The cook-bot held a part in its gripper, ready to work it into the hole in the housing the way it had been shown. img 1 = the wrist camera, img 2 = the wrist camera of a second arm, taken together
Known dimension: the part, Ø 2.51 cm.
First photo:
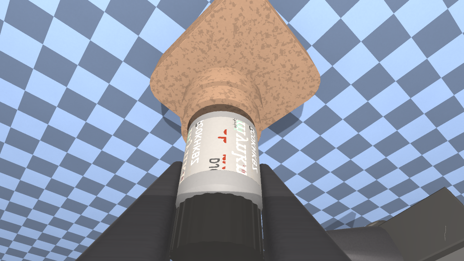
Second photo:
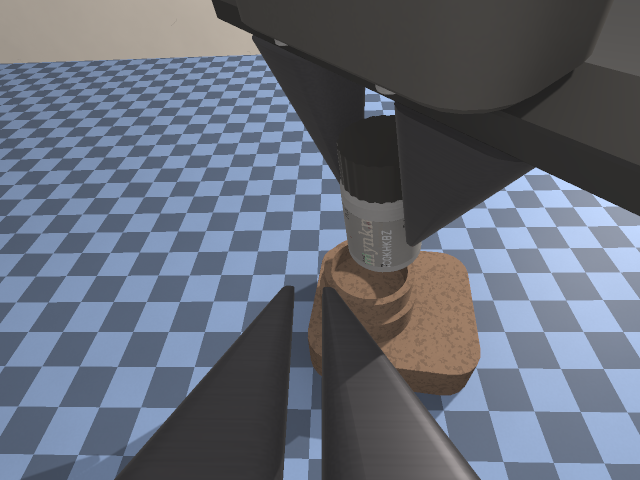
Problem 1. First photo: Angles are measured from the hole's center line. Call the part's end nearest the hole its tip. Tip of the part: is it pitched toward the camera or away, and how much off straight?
Toward, 7°
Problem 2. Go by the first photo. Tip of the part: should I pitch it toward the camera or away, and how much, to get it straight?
Away, 7°
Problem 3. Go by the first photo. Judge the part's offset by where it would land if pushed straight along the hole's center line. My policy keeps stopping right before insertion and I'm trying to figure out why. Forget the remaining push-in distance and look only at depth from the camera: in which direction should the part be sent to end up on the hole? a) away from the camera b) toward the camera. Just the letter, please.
a
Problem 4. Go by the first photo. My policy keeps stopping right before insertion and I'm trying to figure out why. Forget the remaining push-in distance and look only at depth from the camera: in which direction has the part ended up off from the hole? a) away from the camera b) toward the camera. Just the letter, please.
b
